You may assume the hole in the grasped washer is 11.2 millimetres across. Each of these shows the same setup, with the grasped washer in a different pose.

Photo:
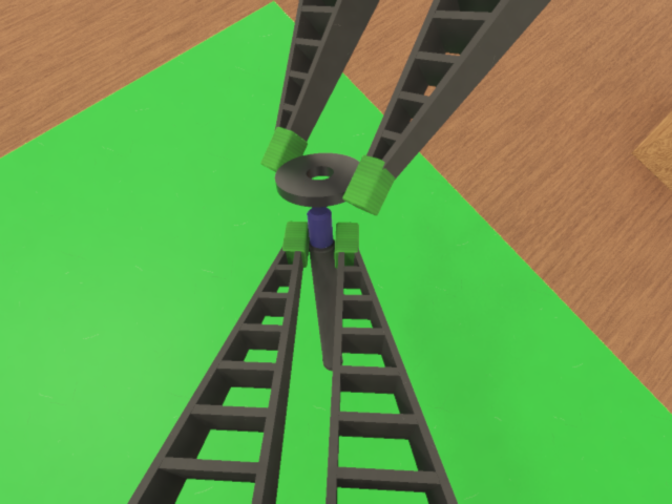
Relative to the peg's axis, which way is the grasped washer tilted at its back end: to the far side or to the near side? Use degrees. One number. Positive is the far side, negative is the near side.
0
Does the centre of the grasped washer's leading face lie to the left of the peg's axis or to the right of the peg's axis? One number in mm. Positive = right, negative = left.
1.8

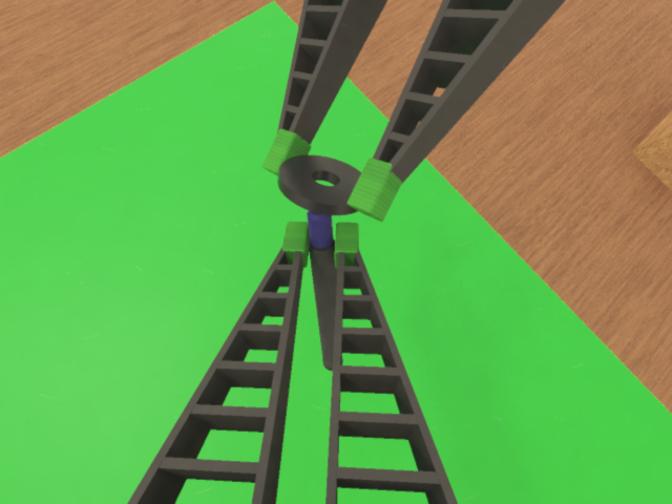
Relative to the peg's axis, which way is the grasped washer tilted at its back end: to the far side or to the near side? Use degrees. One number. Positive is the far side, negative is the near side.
-1
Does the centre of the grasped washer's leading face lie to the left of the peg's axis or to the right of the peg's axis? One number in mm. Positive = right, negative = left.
2.7

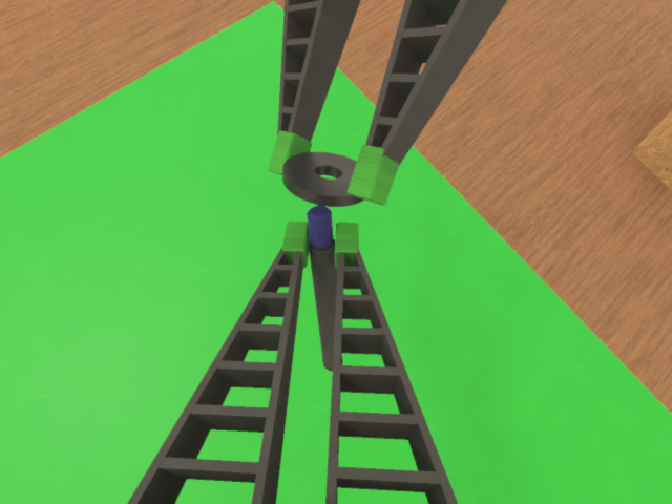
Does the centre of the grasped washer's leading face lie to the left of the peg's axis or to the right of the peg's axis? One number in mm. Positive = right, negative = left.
4.3

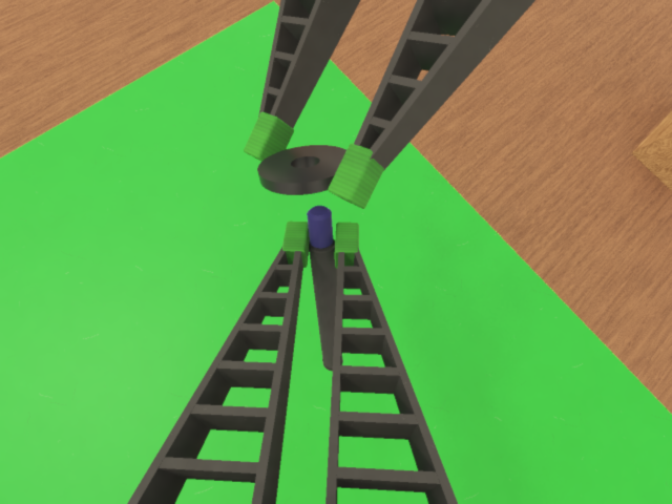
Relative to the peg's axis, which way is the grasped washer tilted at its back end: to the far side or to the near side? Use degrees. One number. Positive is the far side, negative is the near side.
5
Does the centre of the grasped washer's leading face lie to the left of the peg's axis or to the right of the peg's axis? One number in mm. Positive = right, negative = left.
-3.3
